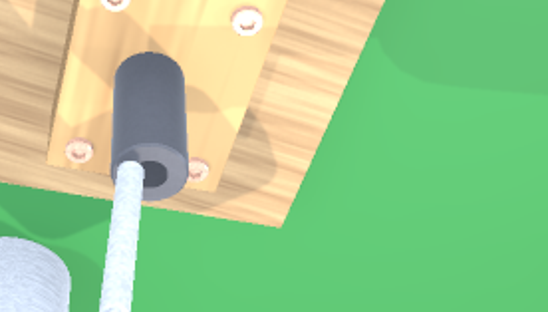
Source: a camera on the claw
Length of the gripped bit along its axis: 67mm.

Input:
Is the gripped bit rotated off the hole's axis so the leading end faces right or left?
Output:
right
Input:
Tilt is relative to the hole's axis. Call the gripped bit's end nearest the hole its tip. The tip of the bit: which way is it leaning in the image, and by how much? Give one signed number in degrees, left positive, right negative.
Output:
-3°
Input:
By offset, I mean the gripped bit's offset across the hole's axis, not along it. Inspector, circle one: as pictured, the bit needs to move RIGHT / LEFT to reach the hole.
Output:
Right
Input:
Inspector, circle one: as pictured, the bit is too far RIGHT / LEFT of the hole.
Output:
Left
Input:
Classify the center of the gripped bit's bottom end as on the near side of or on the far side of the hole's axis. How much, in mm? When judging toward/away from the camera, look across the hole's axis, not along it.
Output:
near side, 2.5 mm
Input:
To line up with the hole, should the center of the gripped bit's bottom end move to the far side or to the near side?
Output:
far side
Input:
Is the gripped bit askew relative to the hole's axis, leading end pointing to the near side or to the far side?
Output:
far side
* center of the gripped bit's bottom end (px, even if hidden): (131, 169)
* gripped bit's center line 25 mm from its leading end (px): (117, 287)
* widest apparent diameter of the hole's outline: 37 px
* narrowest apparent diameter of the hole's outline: 27 px
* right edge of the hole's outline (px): (168, 174)
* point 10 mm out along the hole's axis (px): (149, 220)
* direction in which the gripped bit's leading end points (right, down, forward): [0.07, -0.63, 0.77]
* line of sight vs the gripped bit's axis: 39°
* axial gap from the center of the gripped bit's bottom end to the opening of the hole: 1.7 mm
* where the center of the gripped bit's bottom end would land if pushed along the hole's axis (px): (131, 162)
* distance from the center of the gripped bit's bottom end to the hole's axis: 3.8 mm
